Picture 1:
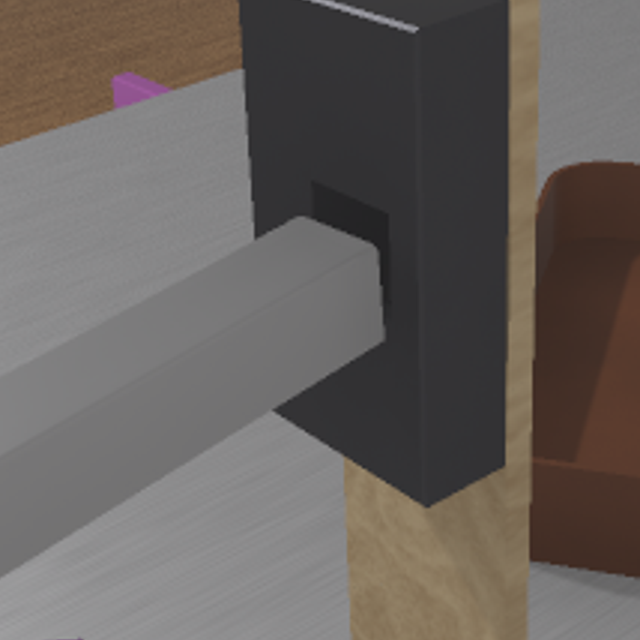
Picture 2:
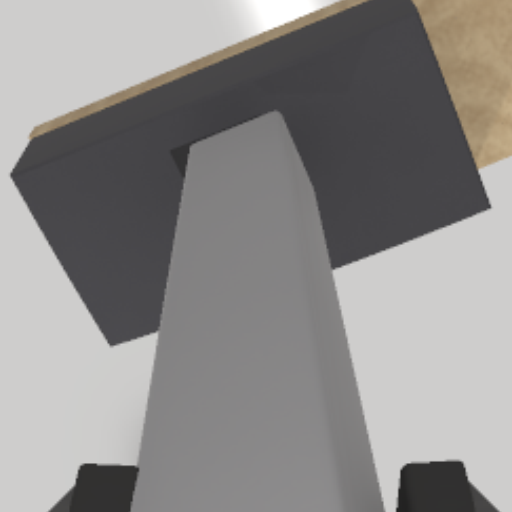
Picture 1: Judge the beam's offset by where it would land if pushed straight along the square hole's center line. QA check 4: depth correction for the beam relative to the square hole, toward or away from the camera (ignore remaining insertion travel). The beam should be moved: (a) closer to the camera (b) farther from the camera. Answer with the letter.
a
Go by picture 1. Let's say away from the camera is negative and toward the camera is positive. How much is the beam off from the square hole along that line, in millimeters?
-2 mm
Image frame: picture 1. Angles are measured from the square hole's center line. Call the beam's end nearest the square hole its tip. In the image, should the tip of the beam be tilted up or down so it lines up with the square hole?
down
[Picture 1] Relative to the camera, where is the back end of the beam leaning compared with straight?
Toward the camera
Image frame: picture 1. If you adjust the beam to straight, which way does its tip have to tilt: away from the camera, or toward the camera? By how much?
Toward the camera, 2 degrees
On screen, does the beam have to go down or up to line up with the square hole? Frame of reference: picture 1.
Up
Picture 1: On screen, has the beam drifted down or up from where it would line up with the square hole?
Down
